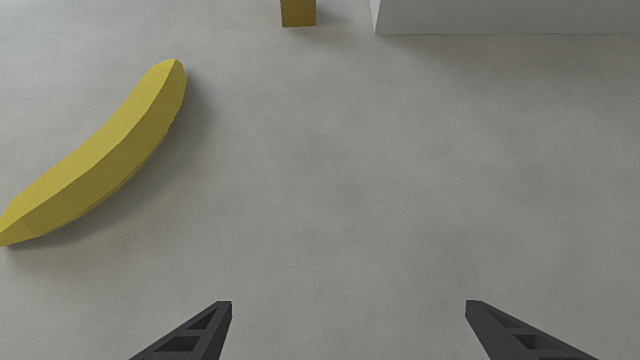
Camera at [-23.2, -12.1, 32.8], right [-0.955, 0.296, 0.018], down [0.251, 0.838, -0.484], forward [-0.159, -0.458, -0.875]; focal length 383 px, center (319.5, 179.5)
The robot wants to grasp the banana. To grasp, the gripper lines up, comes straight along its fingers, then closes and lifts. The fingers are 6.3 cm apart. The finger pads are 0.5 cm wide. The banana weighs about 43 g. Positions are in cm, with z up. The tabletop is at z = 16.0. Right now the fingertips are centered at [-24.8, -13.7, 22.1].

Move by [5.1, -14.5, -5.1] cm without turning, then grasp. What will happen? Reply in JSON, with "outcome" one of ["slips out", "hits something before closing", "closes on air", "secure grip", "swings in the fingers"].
{"outcome": "secure grip"}
